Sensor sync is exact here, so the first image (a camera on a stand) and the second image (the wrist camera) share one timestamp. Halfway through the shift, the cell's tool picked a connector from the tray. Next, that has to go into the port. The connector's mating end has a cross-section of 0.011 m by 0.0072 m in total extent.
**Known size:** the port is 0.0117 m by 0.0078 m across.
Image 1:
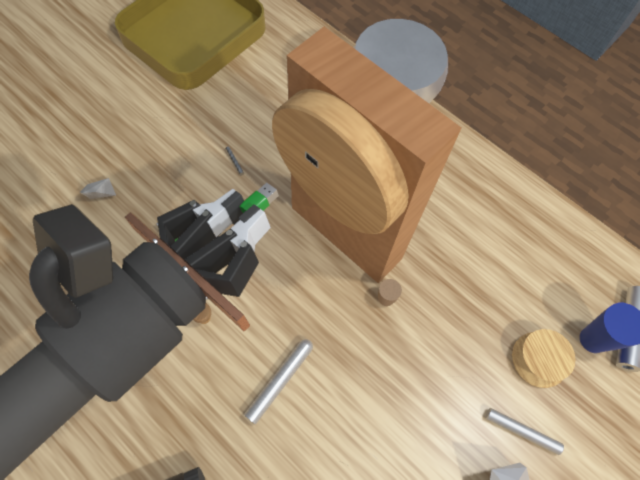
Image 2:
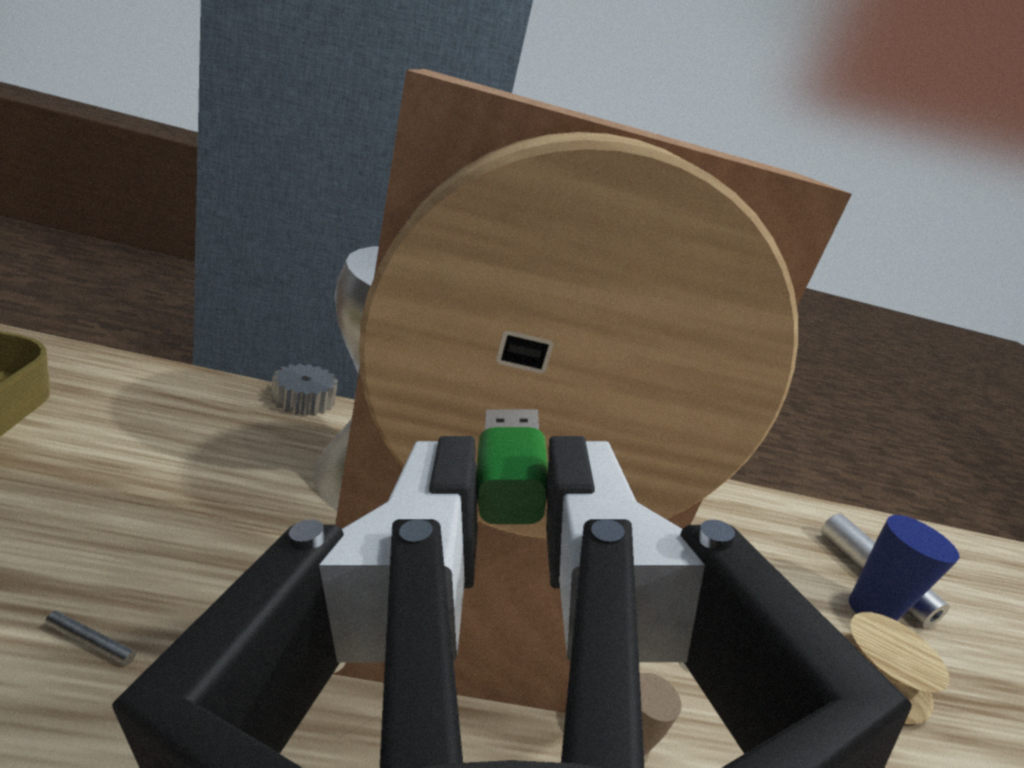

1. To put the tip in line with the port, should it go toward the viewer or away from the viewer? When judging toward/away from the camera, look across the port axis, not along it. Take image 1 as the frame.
toward
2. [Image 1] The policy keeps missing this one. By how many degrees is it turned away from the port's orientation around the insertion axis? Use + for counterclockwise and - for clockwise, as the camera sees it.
14.2°
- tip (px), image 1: [272, 189]
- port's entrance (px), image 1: [311, 159]
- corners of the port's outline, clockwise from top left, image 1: [306, 152], [317, 161], [317, 167], [306, 158]
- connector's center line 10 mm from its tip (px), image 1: [263, 197]
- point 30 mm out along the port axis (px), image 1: [283, 184]
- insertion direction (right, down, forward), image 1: [0.69, -0.65, 0.31]
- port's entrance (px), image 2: [524, 352]
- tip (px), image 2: [511, 423]
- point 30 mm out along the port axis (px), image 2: [527, 406]
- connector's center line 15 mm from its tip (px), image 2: [511, 462]
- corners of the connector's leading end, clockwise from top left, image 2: [486, 409], [537, 409], [537, 437], [486, 437]
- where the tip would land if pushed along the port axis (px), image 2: [511, 352]
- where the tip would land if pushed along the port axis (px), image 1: [308, 157]
